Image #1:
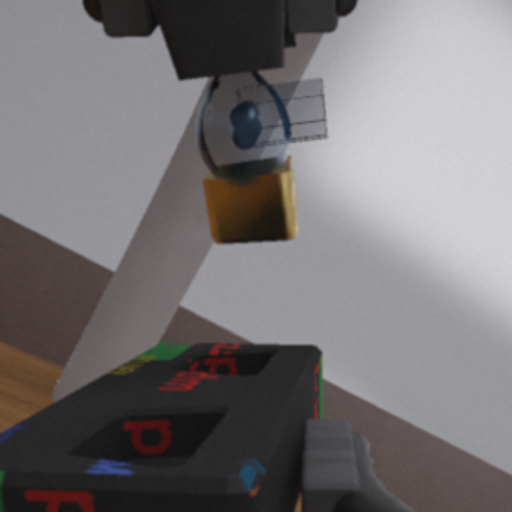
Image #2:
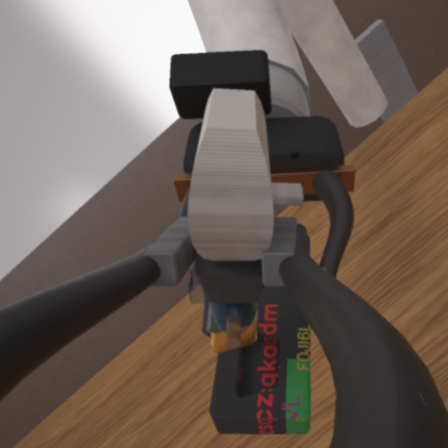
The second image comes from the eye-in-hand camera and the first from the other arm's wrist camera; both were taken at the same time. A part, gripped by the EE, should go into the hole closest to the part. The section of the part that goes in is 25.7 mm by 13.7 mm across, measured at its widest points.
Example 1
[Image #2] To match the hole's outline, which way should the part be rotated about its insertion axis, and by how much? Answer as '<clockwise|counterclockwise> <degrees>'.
clockwise 6
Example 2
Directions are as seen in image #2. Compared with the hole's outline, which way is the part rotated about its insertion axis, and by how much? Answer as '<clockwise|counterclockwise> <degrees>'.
counterclockwise 6
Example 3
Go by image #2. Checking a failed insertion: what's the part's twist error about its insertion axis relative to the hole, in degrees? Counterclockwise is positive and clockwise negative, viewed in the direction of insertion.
6°
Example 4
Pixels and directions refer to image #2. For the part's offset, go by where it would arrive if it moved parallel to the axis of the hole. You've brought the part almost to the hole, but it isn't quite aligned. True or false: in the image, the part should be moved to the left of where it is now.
False
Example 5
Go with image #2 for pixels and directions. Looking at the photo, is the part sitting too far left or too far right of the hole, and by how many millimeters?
Too far left, 5.5 mm
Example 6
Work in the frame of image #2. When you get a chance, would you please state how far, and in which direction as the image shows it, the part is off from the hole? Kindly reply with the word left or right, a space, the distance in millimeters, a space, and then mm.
left 5.5 mm
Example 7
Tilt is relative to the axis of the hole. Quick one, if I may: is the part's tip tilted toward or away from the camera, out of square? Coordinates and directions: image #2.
Toward
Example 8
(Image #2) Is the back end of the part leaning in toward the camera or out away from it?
away
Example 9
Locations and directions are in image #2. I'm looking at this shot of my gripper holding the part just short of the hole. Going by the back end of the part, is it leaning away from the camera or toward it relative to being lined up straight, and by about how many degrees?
Away from the camera, 8°
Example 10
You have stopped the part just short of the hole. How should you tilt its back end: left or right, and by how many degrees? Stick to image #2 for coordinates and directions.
Left, 8°
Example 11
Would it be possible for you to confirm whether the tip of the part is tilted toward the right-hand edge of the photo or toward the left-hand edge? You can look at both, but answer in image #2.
It is tilted toward the left-hand edge.
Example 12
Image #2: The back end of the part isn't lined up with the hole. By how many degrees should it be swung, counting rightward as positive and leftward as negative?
-8°
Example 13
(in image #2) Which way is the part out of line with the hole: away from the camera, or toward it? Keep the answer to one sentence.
It is out of line away from the camera.
